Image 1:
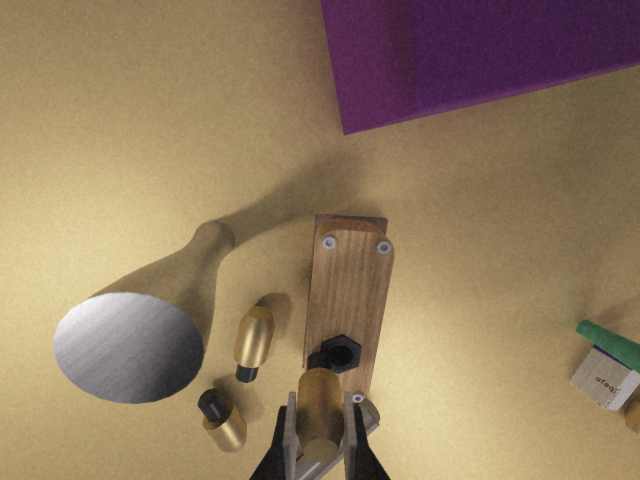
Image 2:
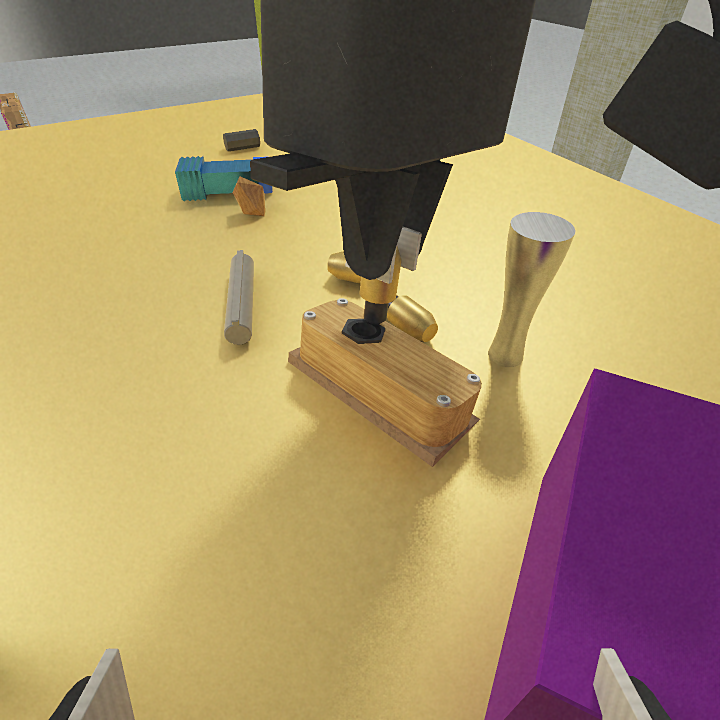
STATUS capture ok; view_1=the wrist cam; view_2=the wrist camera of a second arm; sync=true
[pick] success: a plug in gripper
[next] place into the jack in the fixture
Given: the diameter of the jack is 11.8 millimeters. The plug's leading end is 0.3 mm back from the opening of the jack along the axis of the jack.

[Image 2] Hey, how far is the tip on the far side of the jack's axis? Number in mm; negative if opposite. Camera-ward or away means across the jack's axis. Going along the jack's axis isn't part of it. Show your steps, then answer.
Image 2: tip at (374, 320), jack at (364, 329)
Image 1: tip at (318, 358), jack at (340, 355)
Let g be the gap along the axis, d the offset away from image 2's camera, and s the offset to the right in image 2
s ≈ 4.3 mm
In image 2 it looks 5.1 mm out along the axis: 0.85 g + 0.53 d - 0.01 s = 5.1
In image 1 it looks -10.2 mm across the axis (right is positive): -0.9 d - 0.44 s = -10.2
Solving: g = 0.3 mm, d = 9.2 mm
Answer: 9.2

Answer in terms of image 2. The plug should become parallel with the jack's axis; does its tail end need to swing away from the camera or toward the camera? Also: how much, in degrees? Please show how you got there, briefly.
If it were straight, the plug would be seen about 59° from end-on
It's seen about 59° from end-on
Its tail end leans 59 - 59 = 0°
Answer: 0 degrees

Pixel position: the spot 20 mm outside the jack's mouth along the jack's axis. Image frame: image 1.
(344, 392)

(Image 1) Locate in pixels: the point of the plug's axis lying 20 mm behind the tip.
(319, 397)

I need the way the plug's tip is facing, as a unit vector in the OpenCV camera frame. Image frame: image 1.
[-0.02, -0.31, 0.95]

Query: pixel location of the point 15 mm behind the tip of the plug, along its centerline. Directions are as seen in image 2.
(378, 292)

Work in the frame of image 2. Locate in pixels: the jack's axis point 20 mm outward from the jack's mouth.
(369, 291)

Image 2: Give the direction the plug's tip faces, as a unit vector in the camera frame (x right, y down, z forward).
[-0.09, 0.80, 0.59]

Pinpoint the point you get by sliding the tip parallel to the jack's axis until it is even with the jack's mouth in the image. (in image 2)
(374, 320)

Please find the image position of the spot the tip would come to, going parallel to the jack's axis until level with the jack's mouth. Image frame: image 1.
(318, 358)
